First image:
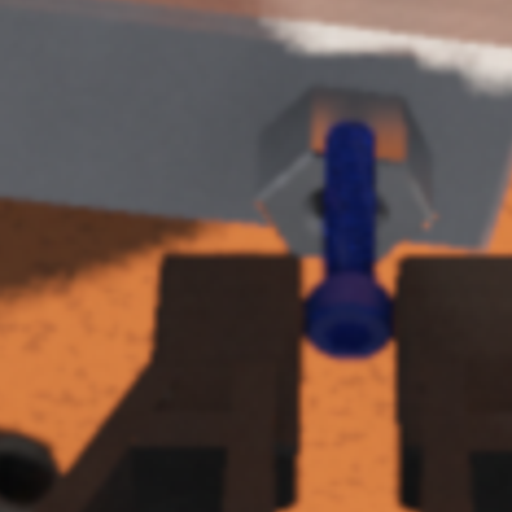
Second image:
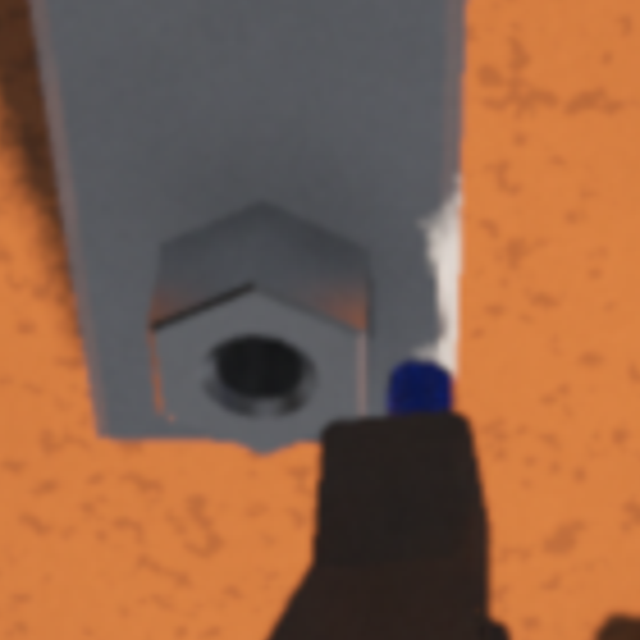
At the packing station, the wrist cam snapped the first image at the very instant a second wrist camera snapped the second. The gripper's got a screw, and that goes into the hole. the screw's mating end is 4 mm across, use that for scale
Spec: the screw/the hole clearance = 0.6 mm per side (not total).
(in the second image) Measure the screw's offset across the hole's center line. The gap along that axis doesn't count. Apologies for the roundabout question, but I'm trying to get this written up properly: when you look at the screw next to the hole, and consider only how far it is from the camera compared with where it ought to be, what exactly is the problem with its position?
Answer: It's too close to the camera
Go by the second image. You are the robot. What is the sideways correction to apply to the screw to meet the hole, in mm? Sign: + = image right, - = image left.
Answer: -9.4 mm
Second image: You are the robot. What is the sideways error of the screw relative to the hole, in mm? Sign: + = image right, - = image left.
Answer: +9.4 mm
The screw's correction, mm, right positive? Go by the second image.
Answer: -9.4 mm
